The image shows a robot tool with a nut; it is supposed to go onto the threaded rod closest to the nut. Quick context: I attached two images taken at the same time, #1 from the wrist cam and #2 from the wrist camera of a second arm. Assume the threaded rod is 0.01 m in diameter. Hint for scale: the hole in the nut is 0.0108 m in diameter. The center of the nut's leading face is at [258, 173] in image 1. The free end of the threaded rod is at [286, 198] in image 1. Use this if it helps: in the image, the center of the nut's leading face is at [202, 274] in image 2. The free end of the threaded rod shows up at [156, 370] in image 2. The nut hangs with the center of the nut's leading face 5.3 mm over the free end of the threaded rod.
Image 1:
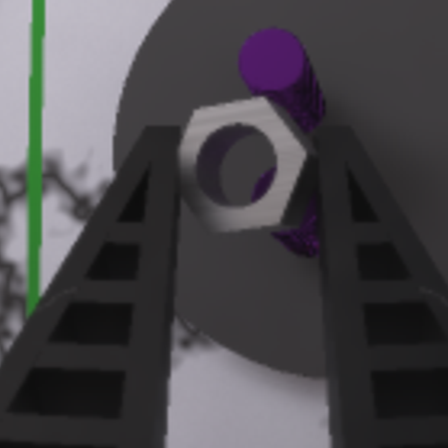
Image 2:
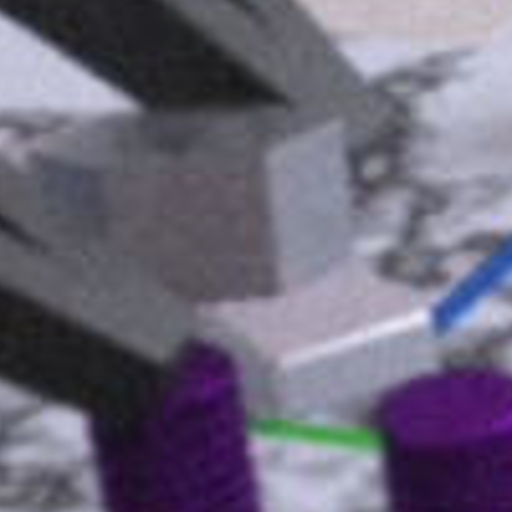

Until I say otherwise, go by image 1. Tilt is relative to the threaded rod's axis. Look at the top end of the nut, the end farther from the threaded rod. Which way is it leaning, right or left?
Left
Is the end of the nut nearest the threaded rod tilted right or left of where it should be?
right
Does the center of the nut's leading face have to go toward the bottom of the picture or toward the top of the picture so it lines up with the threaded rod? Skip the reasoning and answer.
down
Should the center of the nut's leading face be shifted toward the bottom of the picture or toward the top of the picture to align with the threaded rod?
down
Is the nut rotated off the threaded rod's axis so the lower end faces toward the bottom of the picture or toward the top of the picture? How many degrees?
4° up
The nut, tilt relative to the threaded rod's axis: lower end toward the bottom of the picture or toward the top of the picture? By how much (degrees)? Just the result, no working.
4° up
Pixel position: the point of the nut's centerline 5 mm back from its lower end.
[245, 169]
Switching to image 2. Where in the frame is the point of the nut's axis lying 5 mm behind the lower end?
[191, 191]
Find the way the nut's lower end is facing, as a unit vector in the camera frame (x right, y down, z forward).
[0.07, 0.93, 0.36]
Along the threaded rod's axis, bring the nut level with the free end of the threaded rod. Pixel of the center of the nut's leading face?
[217, 354]
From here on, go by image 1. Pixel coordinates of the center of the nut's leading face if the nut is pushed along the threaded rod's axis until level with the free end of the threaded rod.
[264, 181]
